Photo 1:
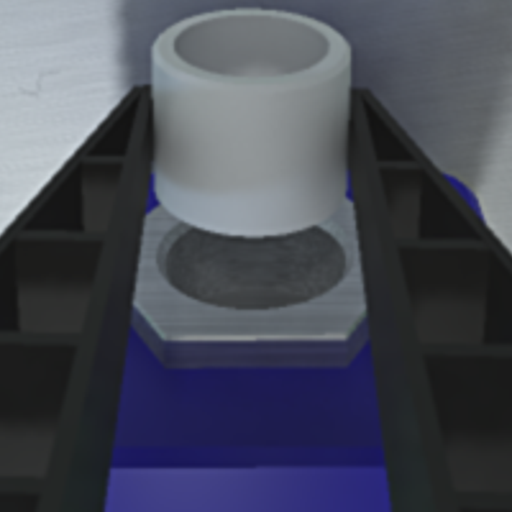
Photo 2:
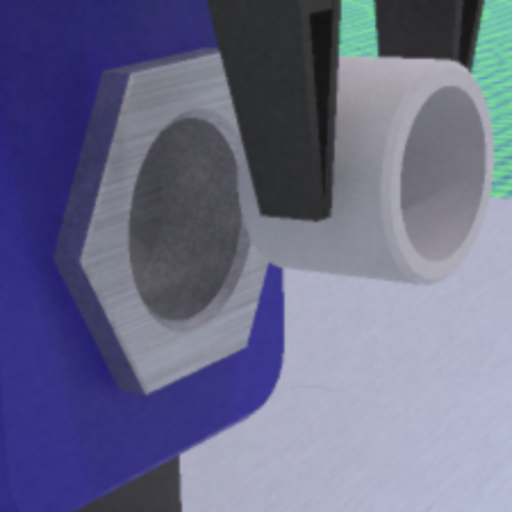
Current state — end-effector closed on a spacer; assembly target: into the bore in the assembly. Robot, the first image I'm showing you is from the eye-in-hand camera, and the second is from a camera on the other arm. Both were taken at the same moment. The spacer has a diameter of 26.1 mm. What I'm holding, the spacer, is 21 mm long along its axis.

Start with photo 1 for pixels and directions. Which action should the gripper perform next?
Swing the spacer's rear end 2 degrees left, pivoting on its leading end. Shift the spacer 9.0 mm away from the camera. Then push it straight in.
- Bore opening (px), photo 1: [254, 251]
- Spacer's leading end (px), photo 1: [250, 183]
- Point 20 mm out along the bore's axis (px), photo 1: [250, 128]
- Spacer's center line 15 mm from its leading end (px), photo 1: [250, 83]
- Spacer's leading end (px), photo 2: [298, 163]
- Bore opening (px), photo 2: [194, 221]
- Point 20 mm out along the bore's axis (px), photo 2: [325, 238]
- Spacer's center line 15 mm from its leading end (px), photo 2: [402, 171]
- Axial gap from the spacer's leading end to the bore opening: 16.1 mm
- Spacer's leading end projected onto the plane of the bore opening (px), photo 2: [192, 153]
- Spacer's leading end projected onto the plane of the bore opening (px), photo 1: [254, 286]
